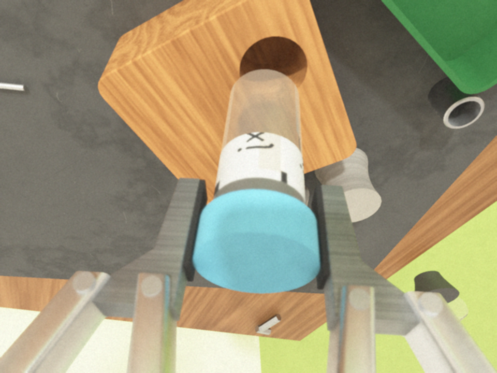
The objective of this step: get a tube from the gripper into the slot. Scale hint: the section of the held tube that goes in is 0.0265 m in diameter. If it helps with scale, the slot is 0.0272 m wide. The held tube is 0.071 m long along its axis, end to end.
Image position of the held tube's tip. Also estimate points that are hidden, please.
(264, 99)
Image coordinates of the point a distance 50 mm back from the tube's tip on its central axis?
(259, 201)
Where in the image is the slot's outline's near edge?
(268, 37)
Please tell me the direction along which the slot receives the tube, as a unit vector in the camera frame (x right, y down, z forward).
[-0.05, -0.73, 0.68]
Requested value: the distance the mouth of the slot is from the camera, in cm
14.5 cm
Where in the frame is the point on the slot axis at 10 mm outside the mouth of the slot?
(275, 83)
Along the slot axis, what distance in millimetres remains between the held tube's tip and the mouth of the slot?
12.1 mm
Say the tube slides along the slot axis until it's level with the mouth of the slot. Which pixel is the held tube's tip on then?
(262, 82)
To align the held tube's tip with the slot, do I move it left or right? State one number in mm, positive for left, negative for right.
-5.3
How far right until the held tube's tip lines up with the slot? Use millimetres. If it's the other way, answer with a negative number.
5.3
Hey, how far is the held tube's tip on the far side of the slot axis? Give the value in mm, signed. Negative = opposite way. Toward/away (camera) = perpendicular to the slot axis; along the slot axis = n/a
4.4
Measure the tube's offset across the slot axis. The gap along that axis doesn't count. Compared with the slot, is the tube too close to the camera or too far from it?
Too far
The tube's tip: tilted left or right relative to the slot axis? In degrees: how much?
right, 7 deg
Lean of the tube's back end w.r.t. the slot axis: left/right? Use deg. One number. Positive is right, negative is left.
-7
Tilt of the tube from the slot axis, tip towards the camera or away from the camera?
towards
